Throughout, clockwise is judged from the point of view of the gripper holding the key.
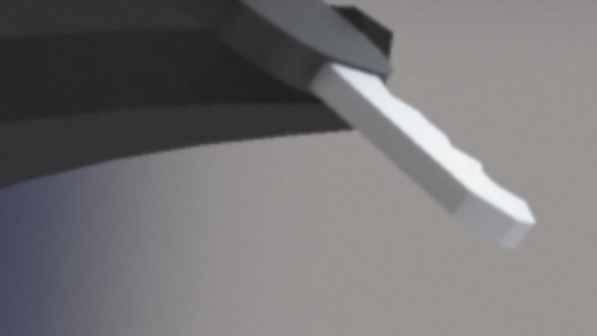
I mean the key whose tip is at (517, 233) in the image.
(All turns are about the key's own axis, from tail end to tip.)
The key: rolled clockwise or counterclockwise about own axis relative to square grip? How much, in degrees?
clockwise, 7.2°
